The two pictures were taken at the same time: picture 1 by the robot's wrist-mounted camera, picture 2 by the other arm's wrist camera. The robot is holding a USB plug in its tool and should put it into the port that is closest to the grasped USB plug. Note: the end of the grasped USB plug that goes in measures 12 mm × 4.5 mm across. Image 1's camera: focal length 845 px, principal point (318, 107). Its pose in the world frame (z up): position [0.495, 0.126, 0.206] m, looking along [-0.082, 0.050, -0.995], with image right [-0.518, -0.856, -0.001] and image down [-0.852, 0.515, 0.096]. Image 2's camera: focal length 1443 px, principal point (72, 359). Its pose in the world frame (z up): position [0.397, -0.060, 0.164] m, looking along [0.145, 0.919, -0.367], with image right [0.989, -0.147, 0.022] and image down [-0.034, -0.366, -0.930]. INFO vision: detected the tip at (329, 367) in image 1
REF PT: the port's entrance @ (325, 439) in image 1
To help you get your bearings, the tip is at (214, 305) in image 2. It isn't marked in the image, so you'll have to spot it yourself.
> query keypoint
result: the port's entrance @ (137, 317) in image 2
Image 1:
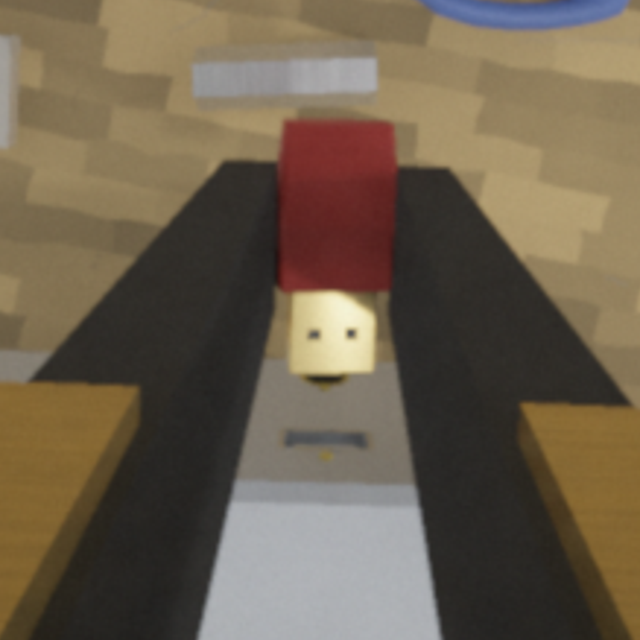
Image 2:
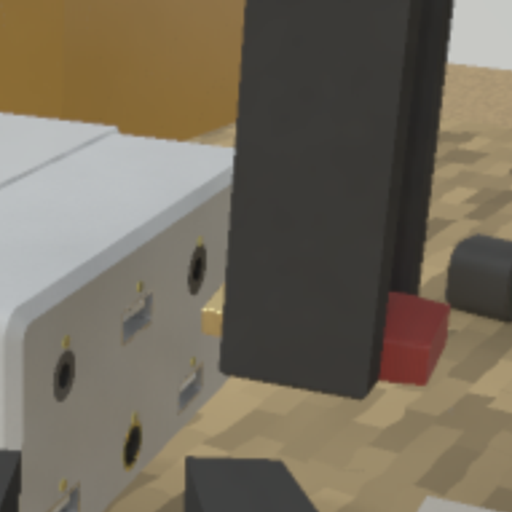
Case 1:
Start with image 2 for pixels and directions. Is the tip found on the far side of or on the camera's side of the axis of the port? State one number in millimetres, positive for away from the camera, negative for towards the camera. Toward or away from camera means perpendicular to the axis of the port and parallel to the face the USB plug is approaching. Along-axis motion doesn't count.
-2
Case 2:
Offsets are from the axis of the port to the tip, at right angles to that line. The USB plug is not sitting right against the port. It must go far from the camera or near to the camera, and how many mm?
Far from the camera, by 2 mm.
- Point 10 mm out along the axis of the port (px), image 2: (195, 327)
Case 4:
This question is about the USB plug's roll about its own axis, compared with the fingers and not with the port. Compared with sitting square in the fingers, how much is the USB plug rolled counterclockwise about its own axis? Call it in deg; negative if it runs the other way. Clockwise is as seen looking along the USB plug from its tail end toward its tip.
9
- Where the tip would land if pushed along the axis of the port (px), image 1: (326, 453)
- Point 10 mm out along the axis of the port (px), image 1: (327, 375)
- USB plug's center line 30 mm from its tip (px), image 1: (336, 159)
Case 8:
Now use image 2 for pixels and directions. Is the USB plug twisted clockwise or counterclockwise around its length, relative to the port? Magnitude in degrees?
Counterclockwise, 8°
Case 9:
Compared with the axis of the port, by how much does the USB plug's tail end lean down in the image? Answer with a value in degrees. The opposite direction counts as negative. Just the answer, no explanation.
1
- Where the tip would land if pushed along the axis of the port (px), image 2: (138, 292)
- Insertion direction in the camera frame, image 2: [-0.91, -0.17, 0.38]
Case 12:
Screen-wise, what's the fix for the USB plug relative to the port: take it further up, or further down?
Take it further down on the screen.
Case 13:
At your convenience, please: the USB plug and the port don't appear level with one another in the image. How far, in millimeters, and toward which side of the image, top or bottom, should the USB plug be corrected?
Toward the bottom, 4 mm
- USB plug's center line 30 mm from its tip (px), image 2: (402, 338)
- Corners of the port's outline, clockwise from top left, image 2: (123, 314), (152, 291), (151, 319), (122, 343)
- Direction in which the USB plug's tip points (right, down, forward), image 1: [-0.03, 1.00, 0.09]
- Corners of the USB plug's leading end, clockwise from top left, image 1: (286, 362), (367, 360), (373, 372), (289, 374)
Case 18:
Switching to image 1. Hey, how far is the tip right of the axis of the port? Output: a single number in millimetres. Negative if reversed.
0
